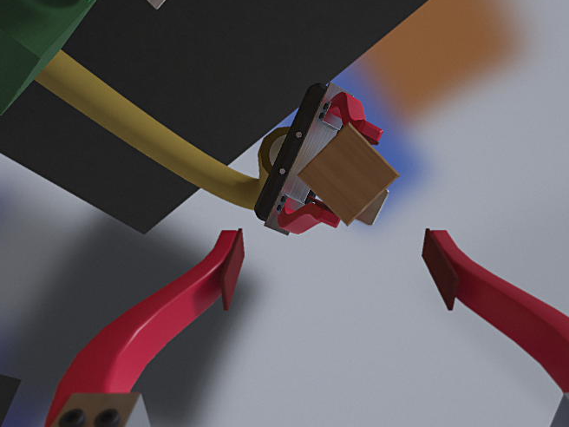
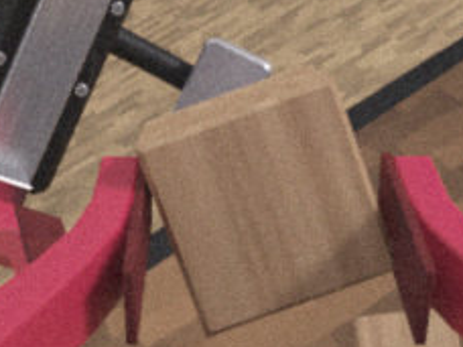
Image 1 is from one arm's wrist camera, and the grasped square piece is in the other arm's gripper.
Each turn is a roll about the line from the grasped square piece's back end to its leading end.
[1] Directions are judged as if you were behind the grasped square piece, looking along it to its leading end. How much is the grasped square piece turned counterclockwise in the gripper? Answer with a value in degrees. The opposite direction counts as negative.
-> 20
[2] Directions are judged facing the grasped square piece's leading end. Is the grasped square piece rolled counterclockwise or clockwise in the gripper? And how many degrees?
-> Clockwise, 20 deg
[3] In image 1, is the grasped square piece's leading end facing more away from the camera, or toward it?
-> Toward
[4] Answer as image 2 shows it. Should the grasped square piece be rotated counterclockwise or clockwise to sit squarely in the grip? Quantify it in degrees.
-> Clockwise, 20 deg
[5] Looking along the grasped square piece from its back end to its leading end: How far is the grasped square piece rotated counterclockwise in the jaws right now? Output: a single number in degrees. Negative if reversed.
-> 20
